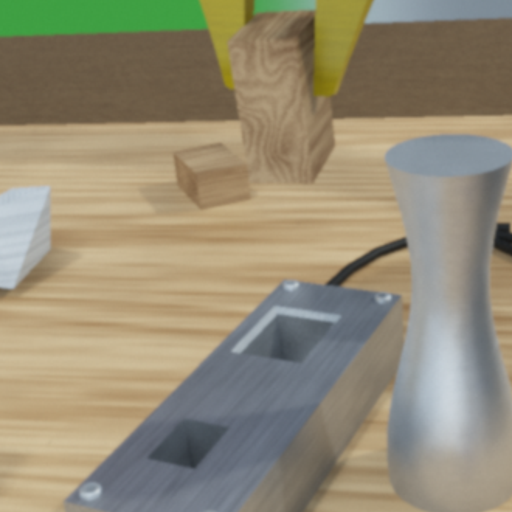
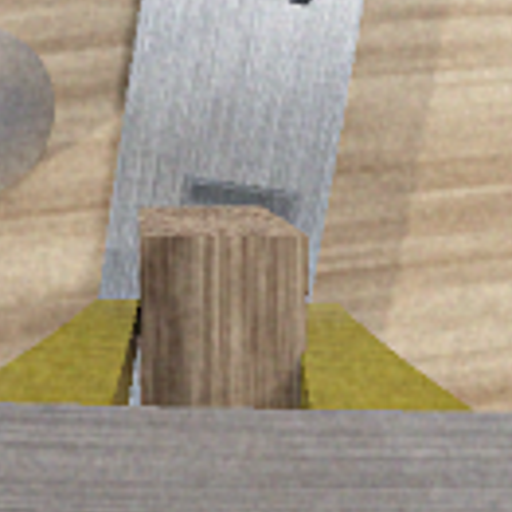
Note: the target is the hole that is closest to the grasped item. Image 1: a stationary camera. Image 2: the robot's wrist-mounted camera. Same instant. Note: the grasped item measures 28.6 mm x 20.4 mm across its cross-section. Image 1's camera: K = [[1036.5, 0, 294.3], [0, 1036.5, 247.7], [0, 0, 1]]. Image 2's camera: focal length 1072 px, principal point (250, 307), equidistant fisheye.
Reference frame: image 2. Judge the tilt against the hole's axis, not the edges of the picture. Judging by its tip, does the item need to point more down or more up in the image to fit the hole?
up
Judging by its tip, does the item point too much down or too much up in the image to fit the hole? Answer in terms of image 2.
down
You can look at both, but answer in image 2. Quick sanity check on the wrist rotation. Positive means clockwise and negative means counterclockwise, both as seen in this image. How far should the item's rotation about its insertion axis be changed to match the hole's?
8°
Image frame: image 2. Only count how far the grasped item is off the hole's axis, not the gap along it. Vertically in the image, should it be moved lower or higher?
Lower
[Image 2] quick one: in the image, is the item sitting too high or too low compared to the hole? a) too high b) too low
a
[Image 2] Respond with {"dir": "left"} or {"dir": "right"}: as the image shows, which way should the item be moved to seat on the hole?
{"dir": "right"}
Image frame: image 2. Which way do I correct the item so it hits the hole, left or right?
right
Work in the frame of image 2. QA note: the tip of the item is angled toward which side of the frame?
Left
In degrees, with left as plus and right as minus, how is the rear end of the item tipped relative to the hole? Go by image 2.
-2°
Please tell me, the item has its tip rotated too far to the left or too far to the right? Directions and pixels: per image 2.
Too far to the left.
